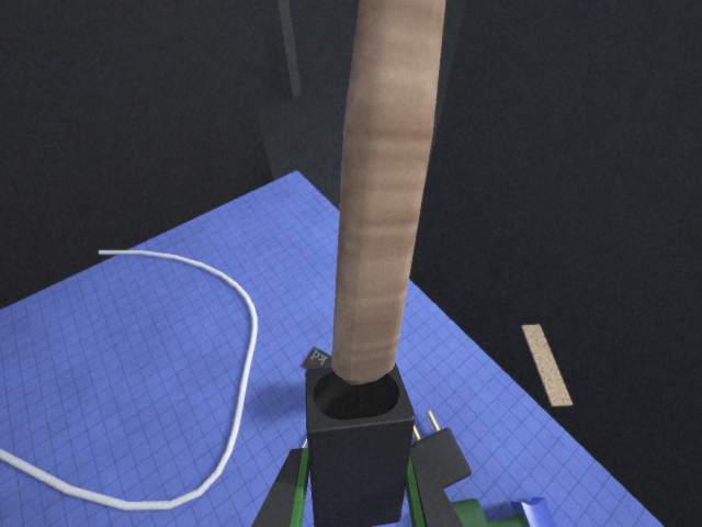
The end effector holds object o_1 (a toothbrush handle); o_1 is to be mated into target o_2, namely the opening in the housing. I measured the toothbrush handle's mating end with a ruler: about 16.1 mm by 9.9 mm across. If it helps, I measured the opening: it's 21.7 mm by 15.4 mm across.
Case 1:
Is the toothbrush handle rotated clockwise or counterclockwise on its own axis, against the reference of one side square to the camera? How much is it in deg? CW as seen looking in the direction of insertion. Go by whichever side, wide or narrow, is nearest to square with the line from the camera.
Counterclockwise, 26°
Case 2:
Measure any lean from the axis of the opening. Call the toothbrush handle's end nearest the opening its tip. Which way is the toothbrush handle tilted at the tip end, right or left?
Left
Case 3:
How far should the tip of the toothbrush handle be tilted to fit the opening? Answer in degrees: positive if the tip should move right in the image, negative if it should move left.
+3°
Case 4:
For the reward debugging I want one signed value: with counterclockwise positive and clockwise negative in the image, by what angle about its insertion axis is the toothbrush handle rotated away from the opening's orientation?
11°
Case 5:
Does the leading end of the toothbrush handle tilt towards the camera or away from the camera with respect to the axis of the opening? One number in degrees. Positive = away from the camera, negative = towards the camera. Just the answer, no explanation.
-1
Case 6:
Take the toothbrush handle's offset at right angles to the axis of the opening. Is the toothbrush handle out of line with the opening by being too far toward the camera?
No
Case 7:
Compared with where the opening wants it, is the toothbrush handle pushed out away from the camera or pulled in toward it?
Pushed out
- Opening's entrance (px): [356, 391]
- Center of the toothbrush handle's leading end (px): [362, 374]
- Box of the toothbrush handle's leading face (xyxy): [343, 364, 380, 385]
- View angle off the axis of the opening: 42°
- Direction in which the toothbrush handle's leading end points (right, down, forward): [-0.07, 0.90, 0.44]
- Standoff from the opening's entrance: 4 mm
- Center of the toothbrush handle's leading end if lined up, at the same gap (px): [356, 381]
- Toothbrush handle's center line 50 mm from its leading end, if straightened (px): [368, 171]
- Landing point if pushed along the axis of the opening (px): [361, 384]
